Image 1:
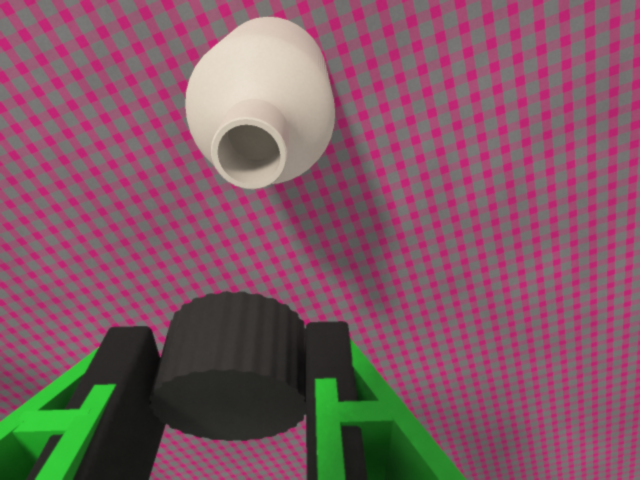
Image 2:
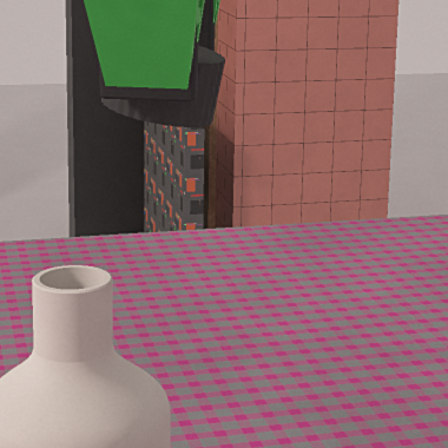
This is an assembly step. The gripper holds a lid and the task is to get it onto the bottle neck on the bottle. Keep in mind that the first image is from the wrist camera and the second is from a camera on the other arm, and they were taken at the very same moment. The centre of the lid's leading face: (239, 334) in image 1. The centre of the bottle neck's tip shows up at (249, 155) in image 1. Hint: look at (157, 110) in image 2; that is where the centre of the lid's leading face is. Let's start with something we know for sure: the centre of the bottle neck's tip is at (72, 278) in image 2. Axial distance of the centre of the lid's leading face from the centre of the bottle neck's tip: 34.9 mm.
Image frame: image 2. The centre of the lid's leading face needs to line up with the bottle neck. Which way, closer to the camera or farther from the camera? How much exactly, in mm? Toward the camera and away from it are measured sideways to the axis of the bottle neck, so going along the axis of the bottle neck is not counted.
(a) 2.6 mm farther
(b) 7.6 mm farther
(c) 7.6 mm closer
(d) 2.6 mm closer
a

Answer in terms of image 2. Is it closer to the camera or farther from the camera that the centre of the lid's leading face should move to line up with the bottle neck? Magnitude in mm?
Farther, 2.6 mm

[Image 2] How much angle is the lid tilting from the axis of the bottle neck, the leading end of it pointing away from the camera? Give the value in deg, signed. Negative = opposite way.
2

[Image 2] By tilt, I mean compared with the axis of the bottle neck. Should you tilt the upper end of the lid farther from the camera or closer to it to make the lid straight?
farther
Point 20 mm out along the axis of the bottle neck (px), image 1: (236, 198)
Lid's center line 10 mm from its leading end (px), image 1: (232, 393)
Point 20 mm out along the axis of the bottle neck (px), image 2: (70, 182)
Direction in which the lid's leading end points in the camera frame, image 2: [-0.21, 0.95, 0.25]
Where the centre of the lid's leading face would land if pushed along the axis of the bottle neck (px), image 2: (156, 280)
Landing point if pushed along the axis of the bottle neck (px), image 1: (259, 225)

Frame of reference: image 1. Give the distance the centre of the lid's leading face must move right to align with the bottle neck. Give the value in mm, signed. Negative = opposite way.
-5.5

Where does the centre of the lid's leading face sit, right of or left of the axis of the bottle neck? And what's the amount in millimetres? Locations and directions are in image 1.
Right, 5.5 mm
